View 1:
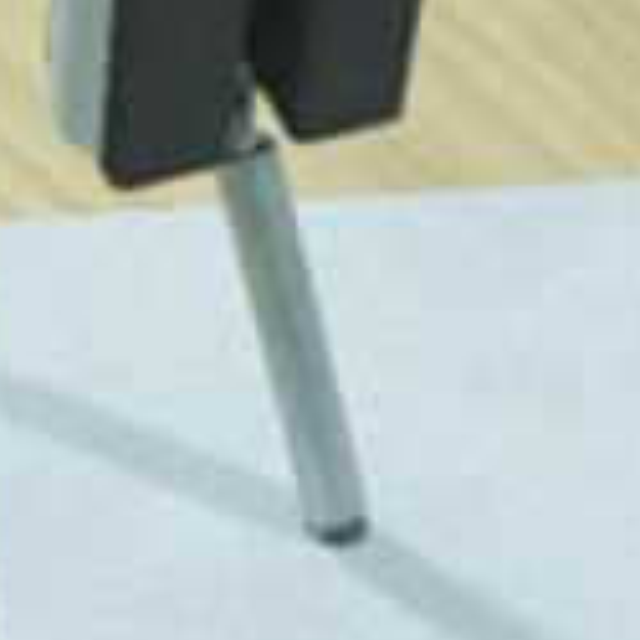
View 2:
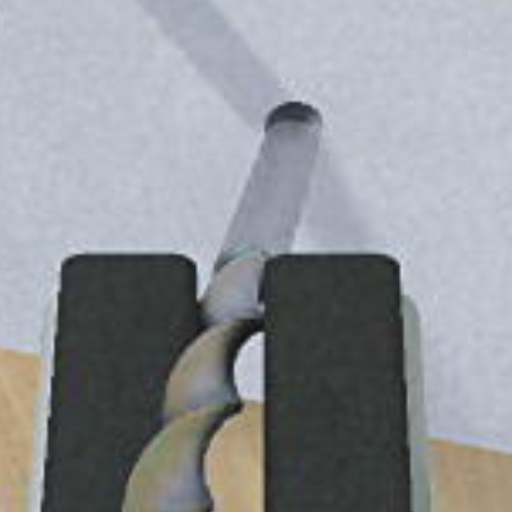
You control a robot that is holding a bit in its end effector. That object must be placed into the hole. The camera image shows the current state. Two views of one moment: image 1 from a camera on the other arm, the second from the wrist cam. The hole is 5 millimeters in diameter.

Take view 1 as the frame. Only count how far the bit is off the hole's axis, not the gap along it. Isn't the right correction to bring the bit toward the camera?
No
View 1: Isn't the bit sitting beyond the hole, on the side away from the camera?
No
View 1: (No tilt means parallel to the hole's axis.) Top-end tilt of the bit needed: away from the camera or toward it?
The top end needs tilting 15° toward the camera.
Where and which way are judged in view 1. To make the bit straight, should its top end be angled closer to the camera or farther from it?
It should be angled closer to the camera.
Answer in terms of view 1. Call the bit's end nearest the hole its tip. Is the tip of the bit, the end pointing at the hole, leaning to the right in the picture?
Yes
